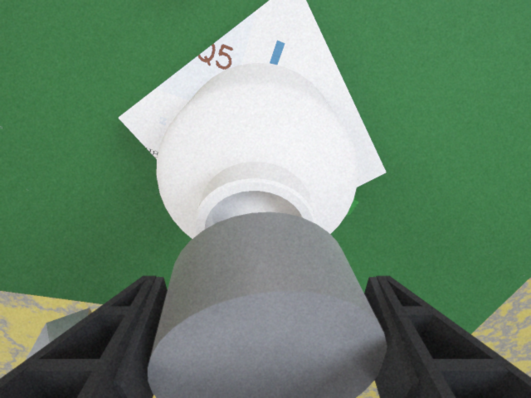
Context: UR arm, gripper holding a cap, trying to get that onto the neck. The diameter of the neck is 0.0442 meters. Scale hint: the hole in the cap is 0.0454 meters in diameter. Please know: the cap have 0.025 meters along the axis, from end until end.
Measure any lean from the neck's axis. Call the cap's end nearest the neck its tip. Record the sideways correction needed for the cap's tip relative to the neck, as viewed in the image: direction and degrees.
Right, 6°
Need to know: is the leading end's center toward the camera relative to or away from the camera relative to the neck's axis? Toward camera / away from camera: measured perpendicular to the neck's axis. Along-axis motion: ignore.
toward
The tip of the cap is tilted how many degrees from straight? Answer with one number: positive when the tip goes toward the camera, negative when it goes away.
-3°
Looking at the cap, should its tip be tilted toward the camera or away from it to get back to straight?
toward
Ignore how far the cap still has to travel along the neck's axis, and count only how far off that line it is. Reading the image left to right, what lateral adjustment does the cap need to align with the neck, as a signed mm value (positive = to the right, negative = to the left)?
-2.5 mm
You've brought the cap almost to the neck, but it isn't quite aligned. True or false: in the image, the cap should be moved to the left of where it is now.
True
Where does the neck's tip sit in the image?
(255, 233)
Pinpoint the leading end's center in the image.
(261, 284)
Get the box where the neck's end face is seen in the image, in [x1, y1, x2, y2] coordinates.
[195, 182, 314, 274]
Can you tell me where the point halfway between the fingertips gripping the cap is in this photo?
(266, 298)
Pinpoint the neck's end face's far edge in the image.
(254, 274)
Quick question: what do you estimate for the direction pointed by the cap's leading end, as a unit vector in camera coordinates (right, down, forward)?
[-0.10, -0.50, 0.86]
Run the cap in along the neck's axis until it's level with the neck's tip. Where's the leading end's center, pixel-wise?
(262, 230)
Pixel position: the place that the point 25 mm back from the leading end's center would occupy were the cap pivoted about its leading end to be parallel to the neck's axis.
(259, 377)
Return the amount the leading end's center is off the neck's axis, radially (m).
0.0028 m
